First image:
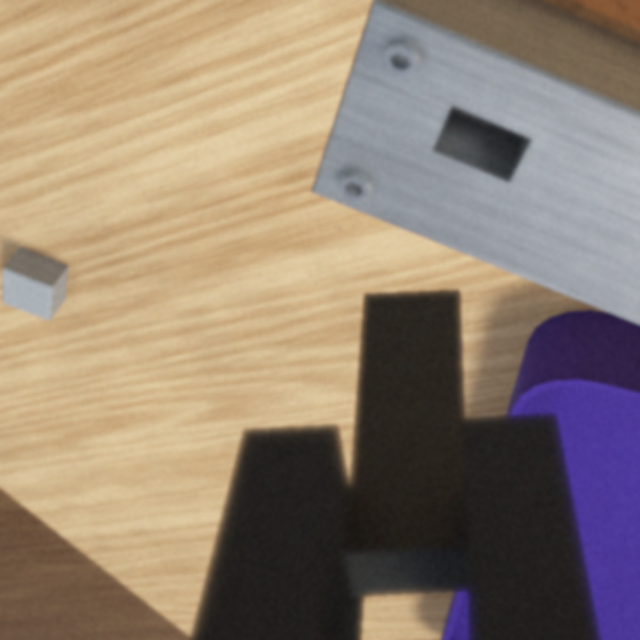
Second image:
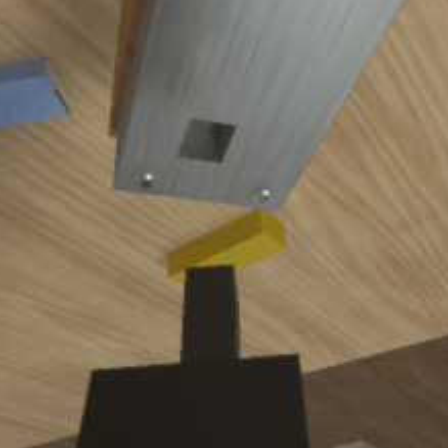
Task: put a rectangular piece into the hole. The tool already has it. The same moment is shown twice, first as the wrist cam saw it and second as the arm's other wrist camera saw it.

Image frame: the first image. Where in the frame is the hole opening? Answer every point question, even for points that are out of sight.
(481, 145)
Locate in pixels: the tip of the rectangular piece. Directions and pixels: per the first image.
(414, 314)
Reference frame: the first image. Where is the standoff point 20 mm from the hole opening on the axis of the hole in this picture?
(443, 258)
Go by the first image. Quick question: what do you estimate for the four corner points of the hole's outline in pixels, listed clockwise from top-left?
(451, 105), (532, 139), (509, 182), (432, 150)
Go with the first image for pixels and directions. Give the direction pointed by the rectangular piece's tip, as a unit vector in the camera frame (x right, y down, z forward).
[-0.06, -0.64, 0.77]
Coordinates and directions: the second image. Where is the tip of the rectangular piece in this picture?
(213, 287)
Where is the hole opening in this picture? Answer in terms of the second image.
(206, 141)
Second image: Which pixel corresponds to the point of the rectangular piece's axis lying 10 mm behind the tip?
(212, 341)
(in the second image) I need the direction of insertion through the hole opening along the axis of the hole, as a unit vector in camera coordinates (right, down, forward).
[-0.07, -0.81, 0.58]
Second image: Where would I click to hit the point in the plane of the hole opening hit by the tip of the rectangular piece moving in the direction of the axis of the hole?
(210, 145)
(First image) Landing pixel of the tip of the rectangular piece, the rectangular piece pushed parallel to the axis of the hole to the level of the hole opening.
(472, 147)
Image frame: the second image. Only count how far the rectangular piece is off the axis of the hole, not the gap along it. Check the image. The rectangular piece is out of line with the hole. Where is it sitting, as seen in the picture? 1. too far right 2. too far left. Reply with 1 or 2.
1
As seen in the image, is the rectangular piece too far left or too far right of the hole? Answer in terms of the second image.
Too far right
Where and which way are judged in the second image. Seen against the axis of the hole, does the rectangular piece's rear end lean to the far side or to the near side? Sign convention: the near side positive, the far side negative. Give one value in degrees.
14
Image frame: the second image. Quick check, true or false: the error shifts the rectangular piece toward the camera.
False
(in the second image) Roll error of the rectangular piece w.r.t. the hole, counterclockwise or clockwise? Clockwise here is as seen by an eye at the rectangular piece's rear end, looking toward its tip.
counterclockwise
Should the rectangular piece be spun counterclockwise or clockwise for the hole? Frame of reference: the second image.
Clockwise
